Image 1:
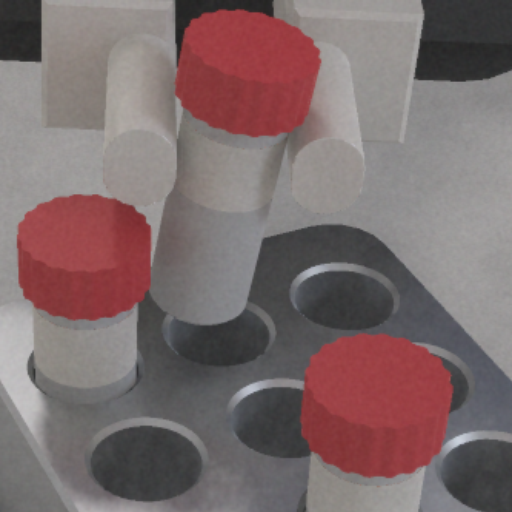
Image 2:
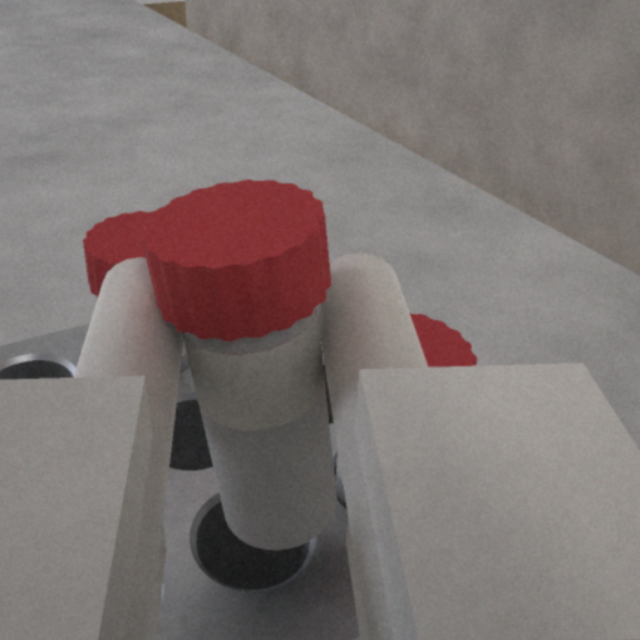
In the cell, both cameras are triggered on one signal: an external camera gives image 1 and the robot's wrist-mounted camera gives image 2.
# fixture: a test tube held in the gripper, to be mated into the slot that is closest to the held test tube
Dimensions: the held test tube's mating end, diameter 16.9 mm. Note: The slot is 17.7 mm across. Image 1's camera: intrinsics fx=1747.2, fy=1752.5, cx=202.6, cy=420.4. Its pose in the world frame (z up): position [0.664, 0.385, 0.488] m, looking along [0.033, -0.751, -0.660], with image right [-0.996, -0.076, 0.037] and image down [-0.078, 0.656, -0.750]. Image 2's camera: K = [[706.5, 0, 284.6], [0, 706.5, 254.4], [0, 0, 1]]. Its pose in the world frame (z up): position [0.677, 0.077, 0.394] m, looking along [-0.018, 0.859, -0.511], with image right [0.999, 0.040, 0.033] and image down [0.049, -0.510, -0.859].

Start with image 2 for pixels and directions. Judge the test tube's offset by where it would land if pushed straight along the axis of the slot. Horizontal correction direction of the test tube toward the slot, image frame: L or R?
L
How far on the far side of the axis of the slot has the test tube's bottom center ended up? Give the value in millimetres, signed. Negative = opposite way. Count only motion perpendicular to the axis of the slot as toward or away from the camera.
-0.1
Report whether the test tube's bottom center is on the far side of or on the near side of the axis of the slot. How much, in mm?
Near side, 0.1 mm
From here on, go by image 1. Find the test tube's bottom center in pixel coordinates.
(196, 296)
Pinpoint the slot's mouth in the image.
(218, 329)
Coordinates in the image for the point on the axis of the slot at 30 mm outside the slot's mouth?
(226, 183)
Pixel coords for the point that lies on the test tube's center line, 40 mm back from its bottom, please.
(242, 93)
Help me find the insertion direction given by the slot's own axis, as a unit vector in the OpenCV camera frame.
[-0.04, 0.75, 0.66]
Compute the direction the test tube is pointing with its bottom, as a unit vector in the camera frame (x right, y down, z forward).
[-0.18, 0.73, 0.65]
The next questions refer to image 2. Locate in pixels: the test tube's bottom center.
(281, 505)
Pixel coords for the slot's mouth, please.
(253, 533)
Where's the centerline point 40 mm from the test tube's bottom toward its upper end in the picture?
(243, 281)
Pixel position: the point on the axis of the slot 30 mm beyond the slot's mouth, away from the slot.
(255, 385)
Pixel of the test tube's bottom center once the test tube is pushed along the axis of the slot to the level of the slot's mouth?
(279, 534)
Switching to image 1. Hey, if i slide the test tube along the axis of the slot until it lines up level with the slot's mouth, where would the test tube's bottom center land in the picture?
(195, 328)
